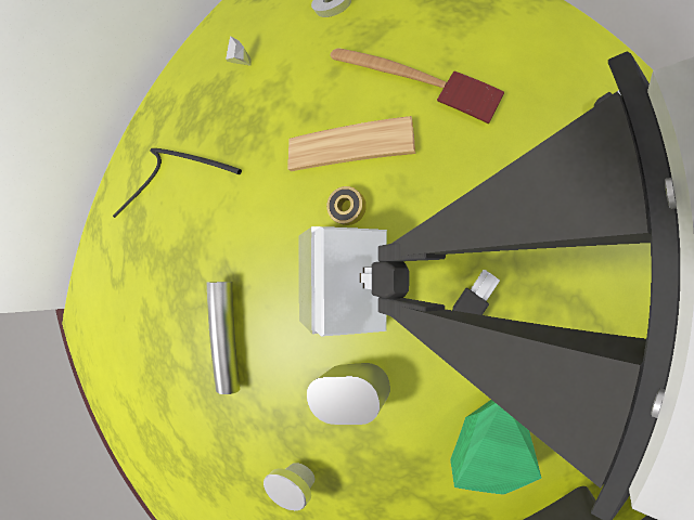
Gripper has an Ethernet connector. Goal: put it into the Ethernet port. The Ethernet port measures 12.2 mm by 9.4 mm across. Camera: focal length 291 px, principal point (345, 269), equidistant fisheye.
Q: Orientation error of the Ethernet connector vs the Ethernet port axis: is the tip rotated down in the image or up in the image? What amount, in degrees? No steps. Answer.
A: 0°
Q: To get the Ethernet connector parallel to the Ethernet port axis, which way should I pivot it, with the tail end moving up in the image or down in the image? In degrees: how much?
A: 0°
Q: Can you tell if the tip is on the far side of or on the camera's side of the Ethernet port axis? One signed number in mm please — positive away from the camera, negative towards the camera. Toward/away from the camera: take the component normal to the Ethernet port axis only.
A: 0
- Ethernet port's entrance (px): (368, 277)
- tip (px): (370, 277)
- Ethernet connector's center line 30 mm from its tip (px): (395, 279)
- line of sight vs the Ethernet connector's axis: 24°
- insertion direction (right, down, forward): [-0.32, 0.00, 0.95]
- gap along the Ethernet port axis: 1 mm
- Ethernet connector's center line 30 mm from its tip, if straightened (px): (395, 279)
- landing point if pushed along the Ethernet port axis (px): (369, 277)
